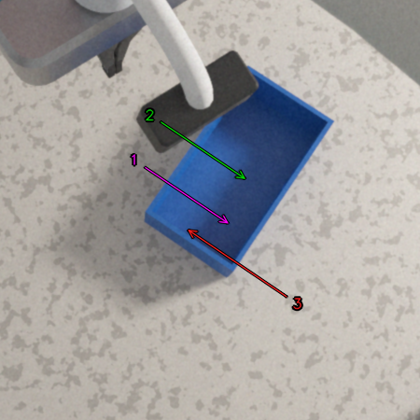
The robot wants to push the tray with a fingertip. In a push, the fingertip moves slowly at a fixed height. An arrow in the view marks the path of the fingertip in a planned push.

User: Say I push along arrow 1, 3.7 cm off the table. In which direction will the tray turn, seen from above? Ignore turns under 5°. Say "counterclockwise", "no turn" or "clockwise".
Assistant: counterclockwise
